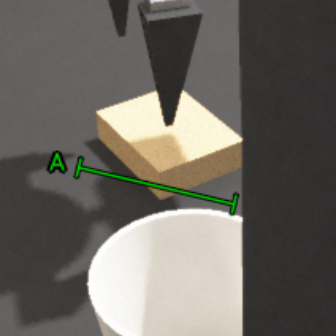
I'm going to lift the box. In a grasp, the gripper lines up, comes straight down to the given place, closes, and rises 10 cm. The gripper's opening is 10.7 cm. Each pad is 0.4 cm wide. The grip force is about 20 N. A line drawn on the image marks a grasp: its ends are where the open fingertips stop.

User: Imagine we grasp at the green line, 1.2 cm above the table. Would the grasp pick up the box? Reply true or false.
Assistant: false
